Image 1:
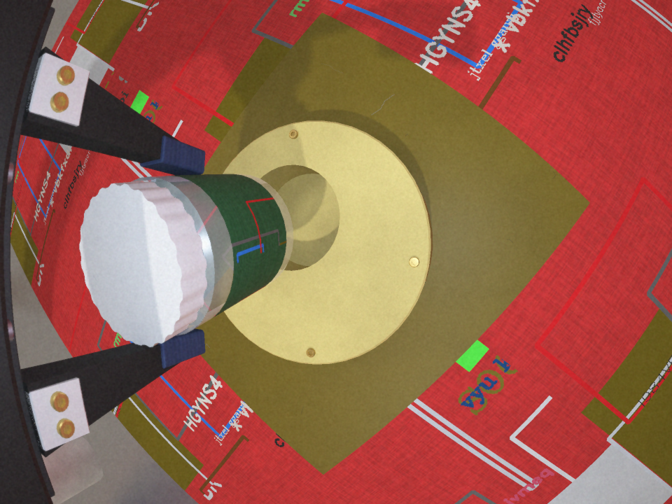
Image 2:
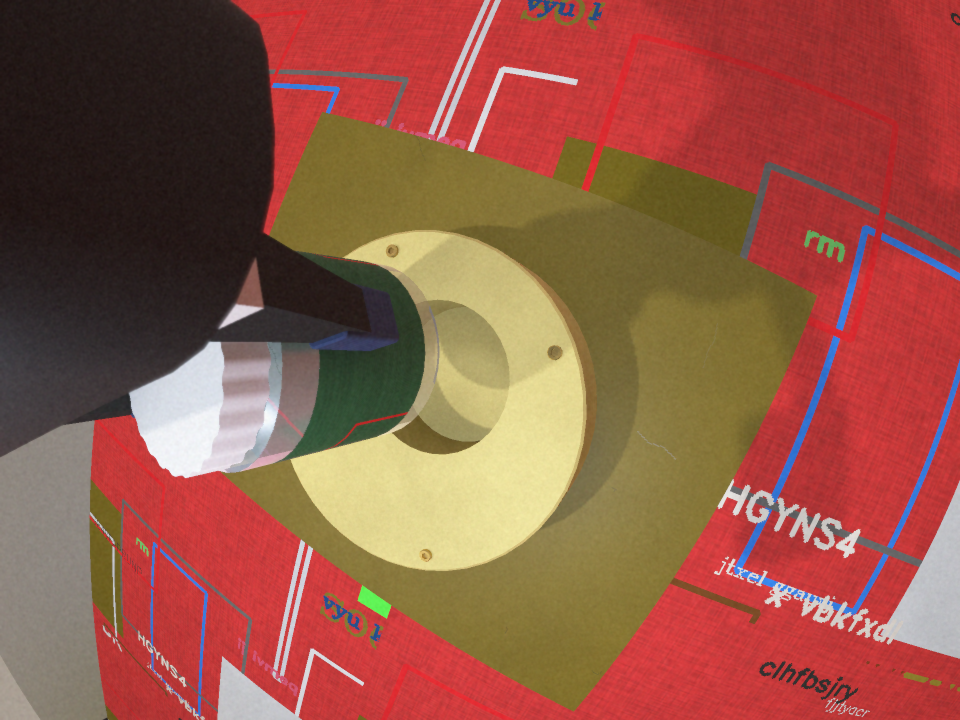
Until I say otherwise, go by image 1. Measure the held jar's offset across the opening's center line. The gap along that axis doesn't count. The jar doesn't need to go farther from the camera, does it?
No, it doesn't.
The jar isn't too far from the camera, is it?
Yes, it is.
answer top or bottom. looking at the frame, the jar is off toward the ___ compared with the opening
bottom
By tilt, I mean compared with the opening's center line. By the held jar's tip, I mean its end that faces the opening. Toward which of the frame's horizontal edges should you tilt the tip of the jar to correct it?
Toward the bottom edge
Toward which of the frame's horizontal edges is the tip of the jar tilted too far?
Toward the top edge
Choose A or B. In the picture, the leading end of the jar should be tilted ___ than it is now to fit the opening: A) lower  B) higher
A
